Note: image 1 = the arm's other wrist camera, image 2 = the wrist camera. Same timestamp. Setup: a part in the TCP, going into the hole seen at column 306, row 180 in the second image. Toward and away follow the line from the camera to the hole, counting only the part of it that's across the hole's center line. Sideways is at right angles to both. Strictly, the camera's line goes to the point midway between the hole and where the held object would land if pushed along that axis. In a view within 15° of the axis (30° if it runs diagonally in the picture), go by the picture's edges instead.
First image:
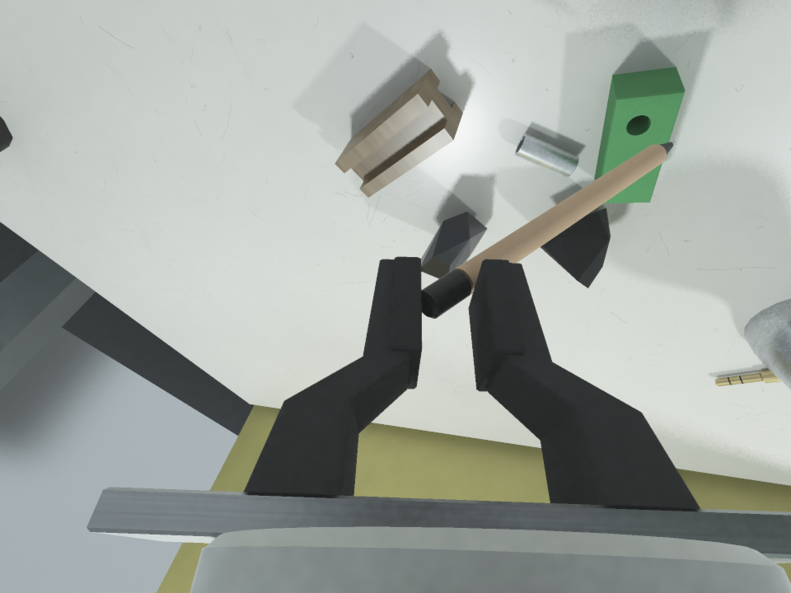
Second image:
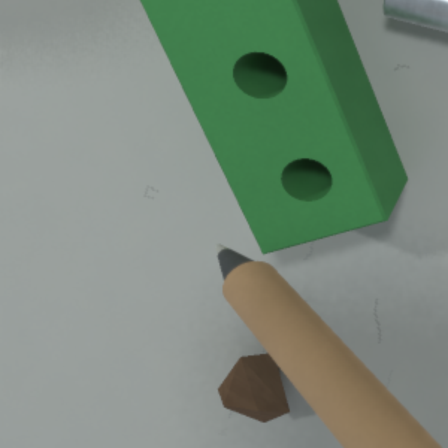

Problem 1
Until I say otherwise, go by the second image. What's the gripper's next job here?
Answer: Swing the part's back end 34.6° left and 4.1° up in the image, pivoting on its leading end. Shift the part 9.8 mm right and 4.1 mm up in the image. Then slide it straight in.
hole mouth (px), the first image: [638, 125]
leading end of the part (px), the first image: [674, 141]
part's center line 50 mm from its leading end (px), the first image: [607, 186]
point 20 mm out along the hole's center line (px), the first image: [643, 150]
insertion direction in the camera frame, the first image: [0.27, -0.77, 0.58]
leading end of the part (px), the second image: [217, 245]
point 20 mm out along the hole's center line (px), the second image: [272, 222]
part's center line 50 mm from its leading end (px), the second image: [334, 381]
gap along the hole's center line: 18.6 mm
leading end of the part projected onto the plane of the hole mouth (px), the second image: [255, 203]
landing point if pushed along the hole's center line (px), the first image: [668, 118]

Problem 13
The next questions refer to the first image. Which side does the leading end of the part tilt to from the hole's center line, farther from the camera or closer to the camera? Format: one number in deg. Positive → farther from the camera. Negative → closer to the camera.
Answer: +25.0

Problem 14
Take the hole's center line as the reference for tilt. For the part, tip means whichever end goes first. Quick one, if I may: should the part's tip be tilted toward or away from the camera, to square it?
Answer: Toward
